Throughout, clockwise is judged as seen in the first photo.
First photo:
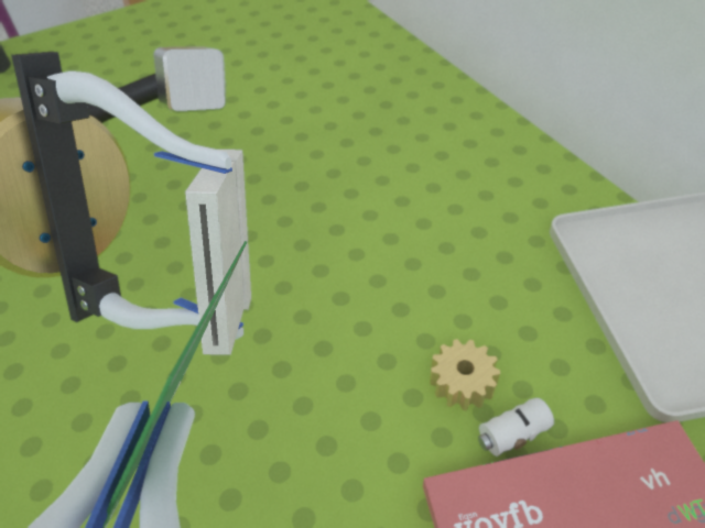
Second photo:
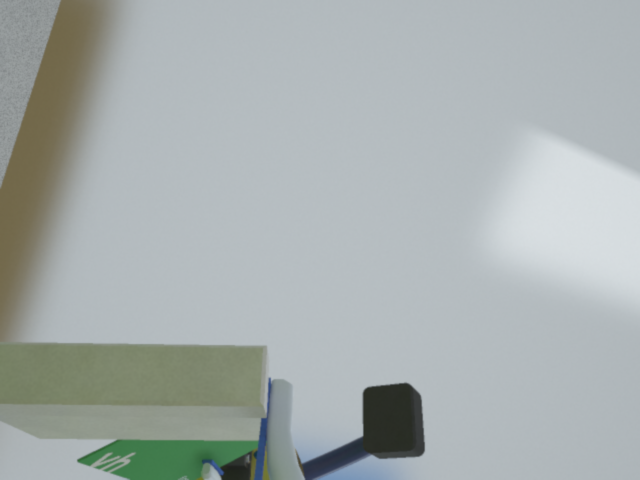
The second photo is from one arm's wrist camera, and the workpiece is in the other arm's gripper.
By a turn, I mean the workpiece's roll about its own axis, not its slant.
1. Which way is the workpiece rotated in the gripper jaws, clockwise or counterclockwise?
clockwise
